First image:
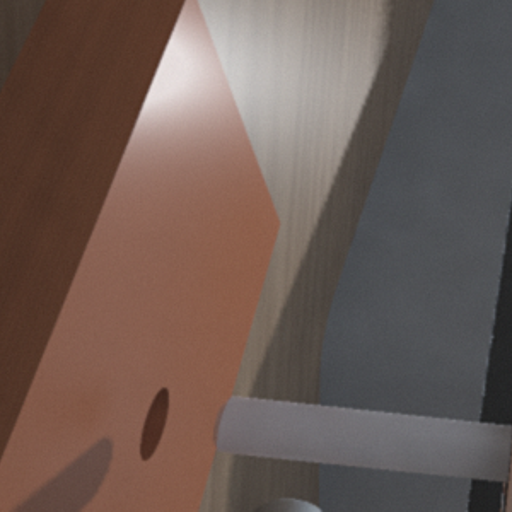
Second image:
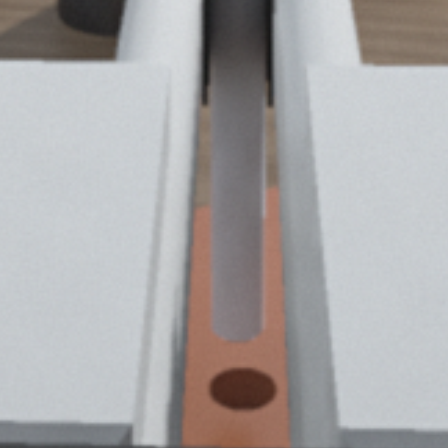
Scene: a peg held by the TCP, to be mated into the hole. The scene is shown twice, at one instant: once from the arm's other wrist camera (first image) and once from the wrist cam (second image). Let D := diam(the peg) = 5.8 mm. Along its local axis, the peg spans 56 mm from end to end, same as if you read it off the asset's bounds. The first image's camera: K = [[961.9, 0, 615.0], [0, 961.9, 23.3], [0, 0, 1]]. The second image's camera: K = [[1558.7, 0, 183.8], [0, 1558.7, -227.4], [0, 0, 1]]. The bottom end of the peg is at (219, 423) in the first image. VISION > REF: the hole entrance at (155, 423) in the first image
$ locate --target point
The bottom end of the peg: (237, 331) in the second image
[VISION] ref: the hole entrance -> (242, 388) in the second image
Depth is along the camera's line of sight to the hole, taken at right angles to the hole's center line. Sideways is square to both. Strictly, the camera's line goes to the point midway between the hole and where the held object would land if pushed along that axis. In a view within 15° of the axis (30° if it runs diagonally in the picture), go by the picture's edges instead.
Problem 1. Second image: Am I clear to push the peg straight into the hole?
Yes. It's lined up and straight, so push it straight in.
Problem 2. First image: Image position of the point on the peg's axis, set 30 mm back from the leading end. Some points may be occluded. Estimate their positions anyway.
(490, 451)
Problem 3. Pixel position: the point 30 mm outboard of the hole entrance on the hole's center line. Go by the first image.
(428, 452)
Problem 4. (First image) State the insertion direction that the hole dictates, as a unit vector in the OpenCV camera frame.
[-0.99, -0.14, -0.08]
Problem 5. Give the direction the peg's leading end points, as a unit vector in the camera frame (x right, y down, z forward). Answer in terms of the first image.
[-0.99, -0.14, -0.08]
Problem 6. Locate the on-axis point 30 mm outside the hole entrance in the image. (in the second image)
(244, 140)
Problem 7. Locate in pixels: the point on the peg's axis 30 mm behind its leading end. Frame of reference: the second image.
(238, 78)
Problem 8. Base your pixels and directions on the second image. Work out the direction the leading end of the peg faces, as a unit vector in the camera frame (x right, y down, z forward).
[0.01, 0.97, 0.25]
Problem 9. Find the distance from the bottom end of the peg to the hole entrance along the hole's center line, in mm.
7 mm
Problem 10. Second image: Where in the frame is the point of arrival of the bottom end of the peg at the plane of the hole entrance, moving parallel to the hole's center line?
(237, 386)
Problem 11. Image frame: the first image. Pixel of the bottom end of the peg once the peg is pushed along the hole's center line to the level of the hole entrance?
(156, 416)
